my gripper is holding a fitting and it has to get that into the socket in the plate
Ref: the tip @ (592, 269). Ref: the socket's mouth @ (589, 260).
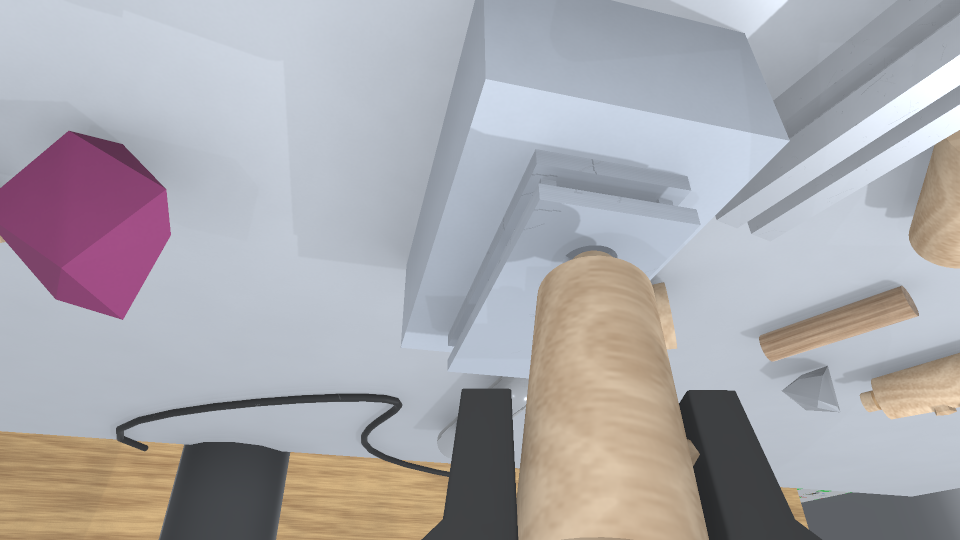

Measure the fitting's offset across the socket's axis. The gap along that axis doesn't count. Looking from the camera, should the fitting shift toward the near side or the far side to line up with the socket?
Far side
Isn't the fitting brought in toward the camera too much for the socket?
Yes
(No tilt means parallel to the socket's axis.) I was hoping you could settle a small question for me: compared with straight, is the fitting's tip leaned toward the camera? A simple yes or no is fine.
No
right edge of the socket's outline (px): (617, 257)
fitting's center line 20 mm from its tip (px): (597, 349)
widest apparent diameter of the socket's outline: 55 px
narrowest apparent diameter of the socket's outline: 29 px
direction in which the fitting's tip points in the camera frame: [0.11, -0.68, 0.73]
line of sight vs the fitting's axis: 42°
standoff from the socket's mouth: 0.004 m
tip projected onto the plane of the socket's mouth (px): (590, 253)
